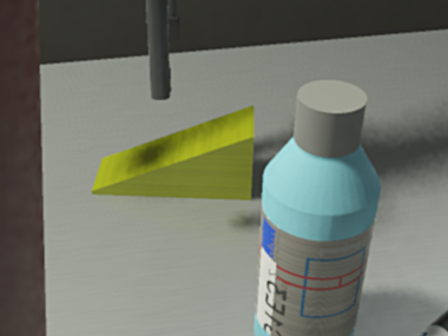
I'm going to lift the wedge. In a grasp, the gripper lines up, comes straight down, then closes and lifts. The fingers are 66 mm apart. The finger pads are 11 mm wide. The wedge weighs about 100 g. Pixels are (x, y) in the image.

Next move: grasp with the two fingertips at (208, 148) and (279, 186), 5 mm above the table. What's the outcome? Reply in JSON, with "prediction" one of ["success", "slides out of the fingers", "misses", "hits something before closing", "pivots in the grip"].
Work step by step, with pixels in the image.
Way in: clear.
The fingers overlap it by 44 mm from their tips.
They meet a corner or a slope.
That's too steep for friction to hold.
Answer: {"prediction": "slides out of the fingers"}
